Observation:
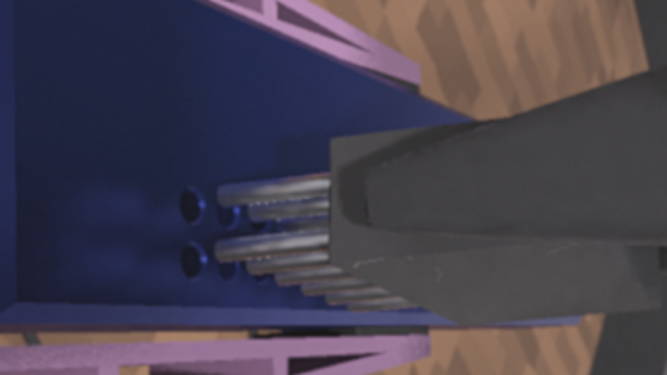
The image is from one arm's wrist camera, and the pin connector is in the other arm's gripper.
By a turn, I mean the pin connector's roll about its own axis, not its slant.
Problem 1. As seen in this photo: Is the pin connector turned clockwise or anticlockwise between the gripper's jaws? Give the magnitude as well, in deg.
clockwise, 9.2°
